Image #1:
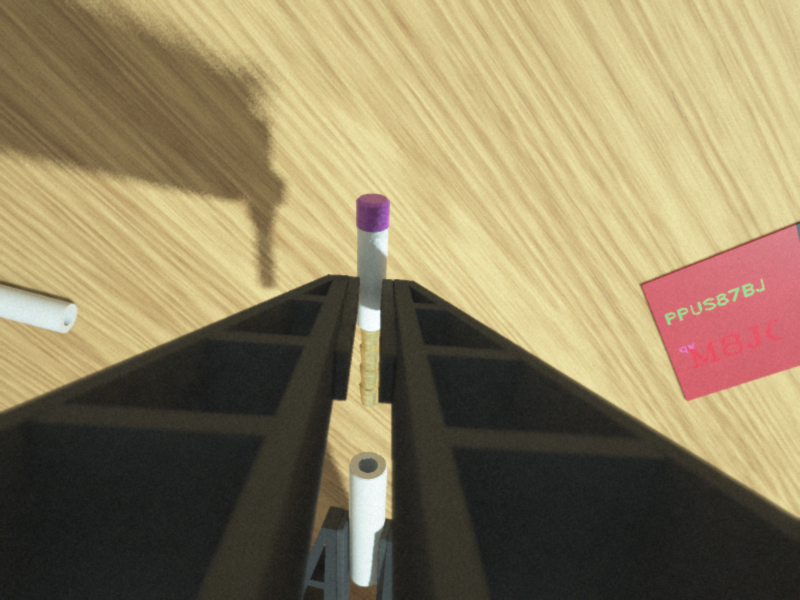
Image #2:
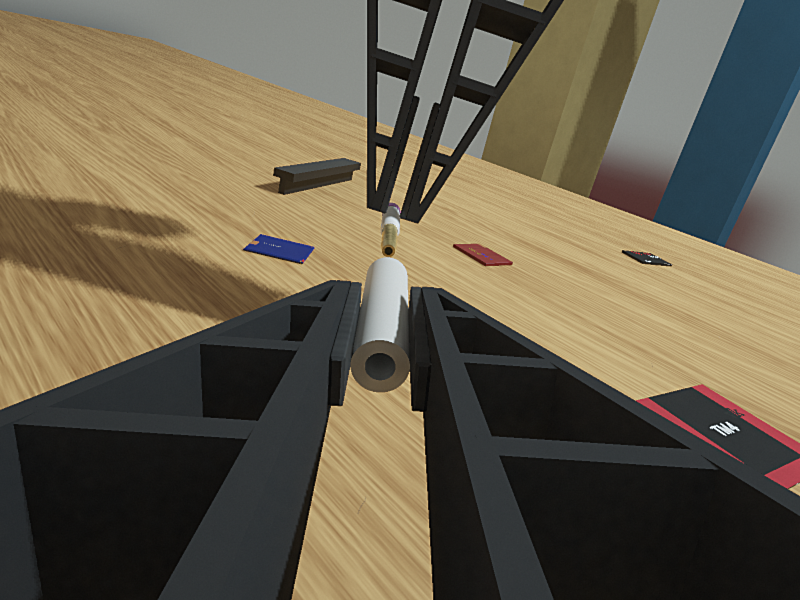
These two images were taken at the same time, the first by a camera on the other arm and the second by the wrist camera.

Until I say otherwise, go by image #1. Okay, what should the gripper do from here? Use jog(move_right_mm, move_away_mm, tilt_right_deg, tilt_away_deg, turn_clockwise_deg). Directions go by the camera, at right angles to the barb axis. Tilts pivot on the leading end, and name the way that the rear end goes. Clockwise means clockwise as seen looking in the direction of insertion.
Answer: jog(-0.1, -0.1, 0, 0, 0)
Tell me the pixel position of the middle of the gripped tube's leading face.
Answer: [368, 465]
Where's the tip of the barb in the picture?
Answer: [369, 401]
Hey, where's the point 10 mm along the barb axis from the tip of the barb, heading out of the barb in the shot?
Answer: [368, 431]
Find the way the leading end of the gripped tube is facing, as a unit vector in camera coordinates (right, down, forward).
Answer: [0.05, -0.85, -0.52]
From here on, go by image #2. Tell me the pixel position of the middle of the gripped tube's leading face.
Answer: [387, 276]
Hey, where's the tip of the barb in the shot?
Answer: [388, 250]
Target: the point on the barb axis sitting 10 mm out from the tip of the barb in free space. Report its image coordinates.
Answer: [387, 261]
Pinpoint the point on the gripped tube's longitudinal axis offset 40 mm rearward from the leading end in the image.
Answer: [381, 346]
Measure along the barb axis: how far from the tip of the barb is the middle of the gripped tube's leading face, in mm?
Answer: 23 mm
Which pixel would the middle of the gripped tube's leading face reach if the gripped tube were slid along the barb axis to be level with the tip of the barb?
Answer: [388, 251]
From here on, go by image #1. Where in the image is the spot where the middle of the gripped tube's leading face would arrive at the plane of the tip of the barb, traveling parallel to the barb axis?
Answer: [369, 401]
